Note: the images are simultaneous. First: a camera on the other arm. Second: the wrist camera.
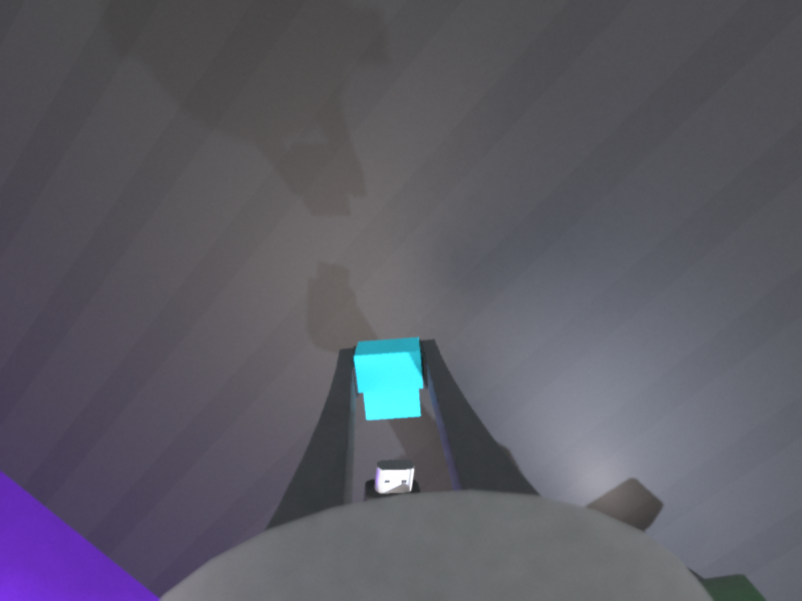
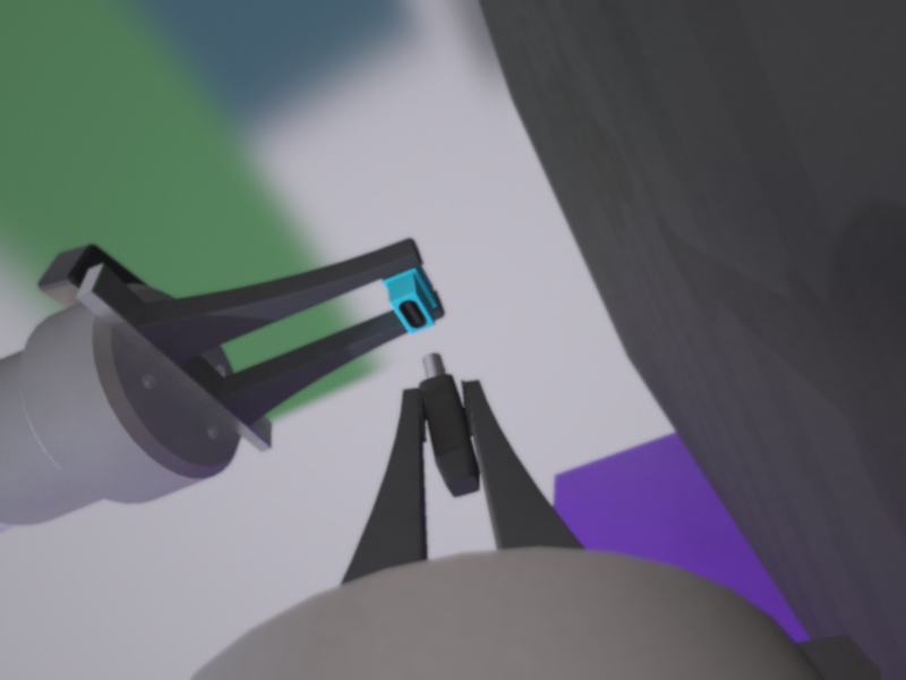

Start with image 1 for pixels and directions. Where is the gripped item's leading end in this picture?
x=395, y=464
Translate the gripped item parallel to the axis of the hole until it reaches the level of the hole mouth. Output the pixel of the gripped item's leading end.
x=389, y=405
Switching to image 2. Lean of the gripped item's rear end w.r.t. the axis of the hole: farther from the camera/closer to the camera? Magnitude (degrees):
Farther, 10°
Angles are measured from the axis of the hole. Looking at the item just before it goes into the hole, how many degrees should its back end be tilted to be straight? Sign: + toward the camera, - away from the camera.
+10°
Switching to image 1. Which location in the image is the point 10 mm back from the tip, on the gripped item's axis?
x=393, y=487
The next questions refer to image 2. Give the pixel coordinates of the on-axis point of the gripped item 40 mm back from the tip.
x=462, y=481
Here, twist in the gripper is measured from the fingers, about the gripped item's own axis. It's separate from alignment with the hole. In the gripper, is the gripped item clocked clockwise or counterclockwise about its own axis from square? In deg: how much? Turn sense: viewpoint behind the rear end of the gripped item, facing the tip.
Counterclockwise, 7°
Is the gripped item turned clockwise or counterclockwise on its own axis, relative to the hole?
Clockwise
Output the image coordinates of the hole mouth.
x=413, y=314
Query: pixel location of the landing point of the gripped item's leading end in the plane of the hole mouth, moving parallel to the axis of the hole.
x=425, y=313
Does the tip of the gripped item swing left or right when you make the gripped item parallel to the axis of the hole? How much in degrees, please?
Right, 4°
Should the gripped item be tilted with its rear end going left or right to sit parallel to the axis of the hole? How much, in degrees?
Left, 4°
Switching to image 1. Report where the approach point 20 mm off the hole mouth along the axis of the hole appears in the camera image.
x=398, y=460
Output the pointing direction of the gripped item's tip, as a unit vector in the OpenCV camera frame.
[0.10, -0.96, -0.27]
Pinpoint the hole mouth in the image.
x=393, y=410
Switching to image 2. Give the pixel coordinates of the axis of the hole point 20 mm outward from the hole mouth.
x=418, y=355
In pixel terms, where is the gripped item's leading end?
x=434, y=363
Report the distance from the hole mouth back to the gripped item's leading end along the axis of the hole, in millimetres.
25 mm
